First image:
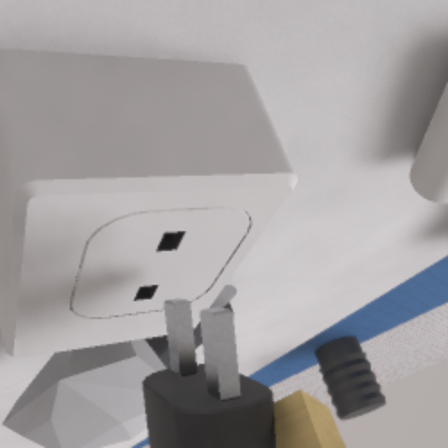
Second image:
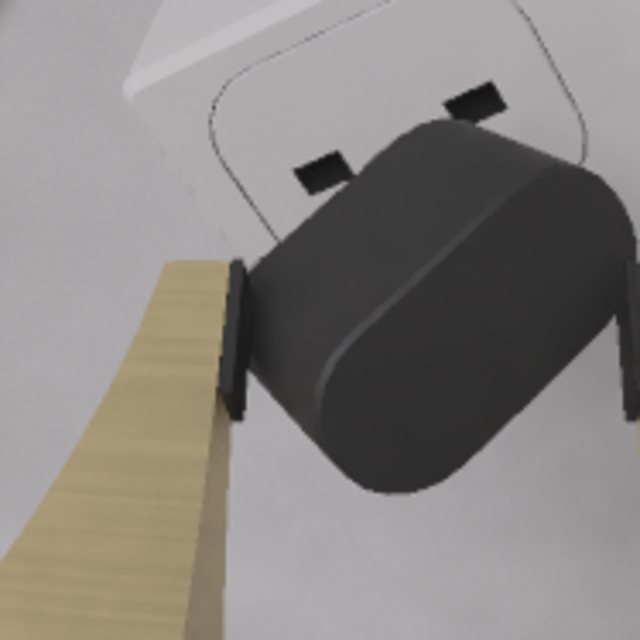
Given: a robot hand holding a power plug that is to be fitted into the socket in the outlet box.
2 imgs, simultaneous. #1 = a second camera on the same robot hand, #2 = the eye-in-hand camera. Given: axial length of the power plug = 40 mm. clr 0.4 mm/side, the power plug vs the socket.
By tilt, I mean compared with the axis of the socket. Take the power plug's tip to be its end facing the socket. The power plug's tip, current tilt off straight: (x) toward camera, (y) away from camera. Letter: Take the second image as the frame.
y
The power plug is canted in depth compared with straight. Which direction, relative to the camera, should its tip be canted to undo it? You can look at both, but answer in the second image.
Toward the camera
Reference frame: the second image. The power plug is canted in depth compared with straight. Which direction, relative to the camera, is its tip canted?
Away from the camera
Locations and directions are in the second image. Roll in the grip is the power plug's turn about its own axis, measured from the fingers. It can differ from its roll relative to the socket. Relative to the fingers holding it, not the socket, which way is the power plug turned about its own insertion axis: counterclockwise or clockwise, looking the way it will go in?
Counterclockwise
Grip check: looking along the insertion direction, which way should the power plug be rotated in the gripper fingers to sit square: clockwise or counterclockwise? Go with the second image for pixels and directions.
Clockwise
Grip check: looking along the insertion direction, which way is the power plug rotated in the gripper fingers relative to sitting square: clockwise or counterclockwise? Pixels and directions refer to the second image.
Counterclockwise
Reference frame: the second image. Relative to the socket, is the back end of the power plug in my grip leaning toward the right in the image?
Yes
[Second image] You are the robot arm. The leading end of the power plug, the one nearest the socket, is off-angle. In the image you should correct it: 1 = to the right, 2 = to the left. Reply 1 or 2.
1
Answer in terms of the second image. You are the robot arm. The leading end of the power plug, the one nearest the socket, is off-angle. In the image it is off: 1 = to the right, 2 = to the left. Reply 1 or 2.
2
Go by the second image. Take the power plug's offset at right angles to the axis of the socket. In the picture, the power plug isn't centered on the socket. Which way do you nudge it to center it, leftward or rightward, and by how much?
Rightward, 8.5 mm
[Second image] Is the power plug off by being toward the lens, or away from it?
Away from the lens, 3.8 mm.
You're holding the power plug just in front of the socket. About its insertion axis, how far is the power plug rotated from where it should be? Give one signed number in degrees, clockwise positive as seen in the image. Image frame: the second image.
-4°
